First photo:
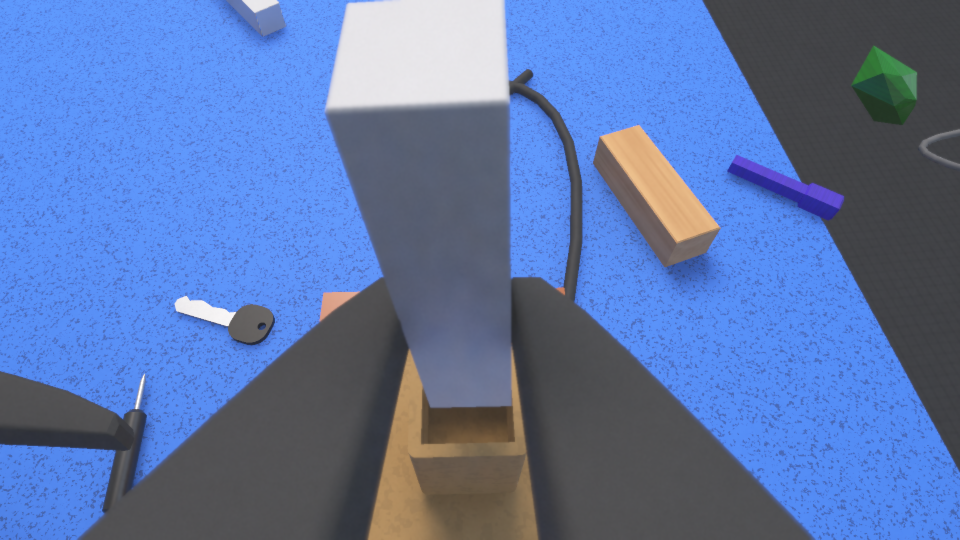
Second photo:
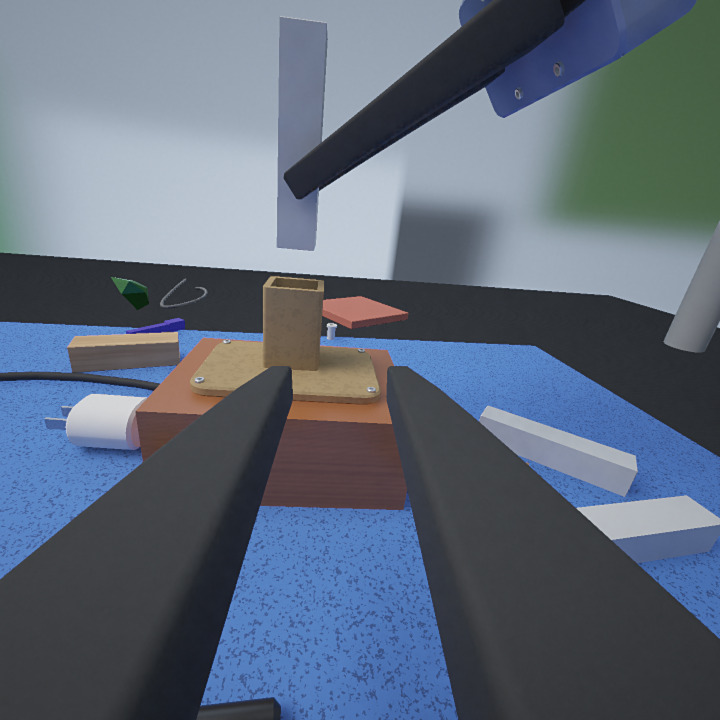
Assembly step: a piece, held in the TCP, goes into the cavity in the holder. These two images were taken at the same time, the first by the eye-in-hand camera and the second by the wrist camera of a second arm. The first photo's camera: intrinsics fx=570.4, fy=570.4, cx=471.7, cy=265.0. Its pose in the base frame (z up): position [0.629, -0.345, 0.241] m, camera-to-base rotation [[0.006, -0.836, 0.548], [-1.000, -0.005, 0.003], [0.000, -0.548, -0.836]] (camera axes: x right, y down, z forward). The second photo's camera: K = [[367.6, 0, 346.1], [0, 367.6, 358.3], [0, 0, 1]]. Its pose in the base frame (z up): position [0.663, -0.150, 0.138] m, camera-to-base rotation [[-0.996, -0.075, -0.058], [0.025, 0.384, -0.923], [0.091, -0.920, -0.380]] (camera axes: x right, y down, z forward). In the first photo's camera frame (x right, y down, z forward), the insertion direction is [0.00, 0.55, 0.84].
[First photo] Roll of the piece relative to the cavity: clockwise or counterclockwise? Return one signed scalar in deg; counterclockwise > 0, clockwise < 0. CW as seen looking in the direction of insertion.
-1
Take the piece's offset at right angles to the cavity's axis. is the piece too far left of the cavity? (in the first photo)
no
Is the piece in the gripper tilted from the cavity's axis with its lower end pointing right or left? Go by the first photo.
Right
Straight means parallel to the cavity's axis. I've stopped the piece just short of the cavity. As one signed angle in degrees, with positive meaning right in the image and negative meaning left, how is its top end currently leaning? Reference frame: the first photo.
-3°
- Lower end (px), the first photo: [471, 369]
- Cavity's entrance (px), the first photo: [467, 397]
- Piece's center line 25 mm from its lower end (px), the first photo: [463, 319]
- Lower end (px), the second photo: [297, 246]
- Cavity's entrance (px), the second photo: [295, 283]
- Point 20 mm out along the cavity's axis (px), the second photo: [297, 243]
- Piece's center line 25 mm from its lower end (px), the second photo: [299, 192]
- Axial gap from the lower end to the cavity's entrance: 18.5 mm
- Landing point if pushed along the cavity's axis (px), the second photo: [295, 283]
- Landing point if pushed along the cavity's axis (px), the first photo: [471, 397]
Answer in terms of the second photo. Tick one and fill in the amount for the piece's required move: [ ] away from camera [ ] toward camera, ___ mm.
Toward camera, 1.1 mm
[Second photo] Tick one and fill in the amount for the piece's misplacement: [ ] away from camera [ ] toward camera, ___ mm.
Away from camera, 1.1 mm
